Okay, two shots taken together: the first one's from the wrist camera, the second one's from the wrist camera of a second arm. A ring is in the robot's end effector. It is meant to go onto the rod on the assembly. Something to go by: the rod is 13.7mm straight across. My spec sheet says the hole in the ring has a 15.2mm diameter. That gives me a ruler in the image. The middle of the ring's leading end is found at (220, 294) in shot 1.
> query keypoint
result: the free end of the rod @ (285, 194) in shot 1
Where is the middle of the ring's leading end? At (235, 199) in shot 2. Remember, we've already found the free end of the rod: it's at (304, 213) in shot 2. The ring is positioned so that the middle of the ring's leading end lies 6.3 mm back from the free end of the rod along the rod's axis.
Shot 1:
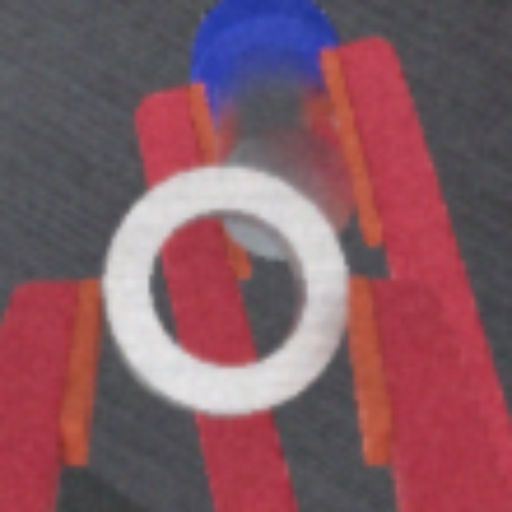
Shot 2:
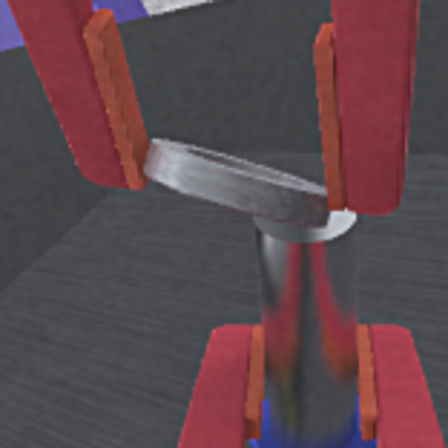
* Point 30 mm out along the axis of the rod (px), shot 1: (301, 309)
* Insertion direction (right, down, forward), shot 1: [0.02, -0.30, 0.95]
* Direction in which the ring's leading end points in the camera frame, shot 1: [-0.18, 0.23, 0.96]
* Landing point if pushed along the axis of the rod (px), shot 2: (239, 242)
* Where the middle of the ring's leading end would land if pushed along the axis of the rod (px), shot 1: (220, 271)
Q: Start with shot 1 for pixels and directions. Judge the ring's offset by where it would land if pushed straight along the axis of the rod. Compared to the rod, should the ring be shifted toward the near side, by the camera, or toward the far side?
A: Toward the near side, 7.6 mm.
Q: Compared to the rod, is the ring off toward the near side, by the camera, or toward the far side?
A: Toward the far side, 7.6 mm.
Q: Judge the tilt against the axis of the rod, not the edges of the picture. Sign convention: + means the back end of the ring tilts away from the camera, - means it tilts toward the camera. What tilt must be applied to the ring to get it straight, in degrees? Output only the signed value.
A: +30
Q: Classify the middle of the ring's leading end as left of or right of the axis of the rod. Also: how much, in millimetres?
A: Left, 7.0 mm
